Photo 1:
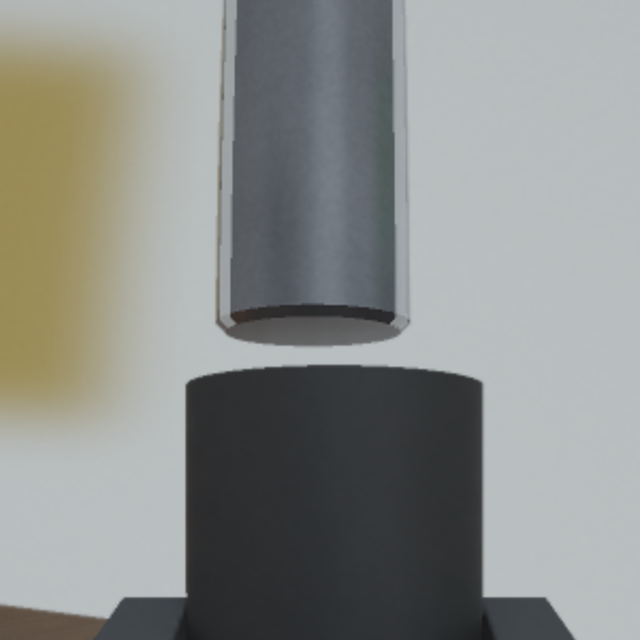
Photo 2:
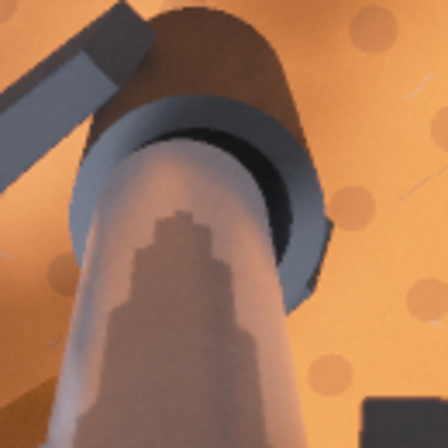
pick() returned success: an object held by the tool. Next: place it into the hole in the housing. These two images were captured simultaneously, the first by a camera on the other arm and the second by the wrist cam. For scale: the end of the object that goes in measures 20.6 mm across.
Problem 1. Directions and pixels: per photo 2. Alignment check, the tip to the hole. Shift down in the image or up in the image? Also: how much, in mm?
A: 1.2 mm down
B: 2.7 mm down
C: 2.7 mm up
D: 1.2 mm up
A
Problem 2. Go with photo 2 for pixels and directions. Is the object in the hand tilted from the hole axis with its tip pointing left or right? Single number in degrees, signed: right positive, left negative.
0.0
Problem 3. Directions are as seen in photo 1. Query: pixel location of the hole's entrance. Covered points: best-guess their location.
(334, 385)
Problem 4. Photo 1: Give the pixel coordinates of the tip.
(313, 332)
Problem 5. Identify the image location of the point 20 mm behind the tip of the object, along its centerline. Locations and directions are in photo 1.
(313, 155)
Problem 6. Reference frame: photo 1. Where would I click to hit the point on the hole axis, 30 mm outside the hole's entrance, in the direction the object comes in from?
(334, 121)
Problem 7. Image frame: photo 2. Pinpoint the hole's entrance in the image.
(197, 220)
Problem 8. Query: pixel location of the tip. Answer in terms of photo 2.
(180, 222)
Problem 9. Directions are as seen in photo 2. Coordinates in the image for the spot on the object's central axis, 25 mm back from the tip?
(179, 284)
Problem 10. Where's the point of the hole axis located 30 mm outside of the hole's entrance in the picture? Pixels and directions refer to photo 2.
(199, 293)
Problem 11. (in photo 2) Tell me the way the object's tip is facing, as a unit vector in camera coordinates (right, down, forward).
[0.01, -0.37, 0.93]
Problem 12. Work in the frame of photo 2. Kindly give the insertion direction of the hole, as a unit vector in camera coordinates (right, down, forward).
[0.01, -0.37, 0.93]
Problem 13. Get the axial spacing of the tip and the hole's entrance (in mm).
5.6
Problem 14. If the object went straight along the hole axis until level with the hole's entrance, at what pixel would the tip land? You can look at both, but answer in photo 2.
(180, 211)
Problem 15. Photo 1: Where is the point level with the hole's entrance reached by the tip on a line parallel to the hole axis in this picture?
(312, 384)
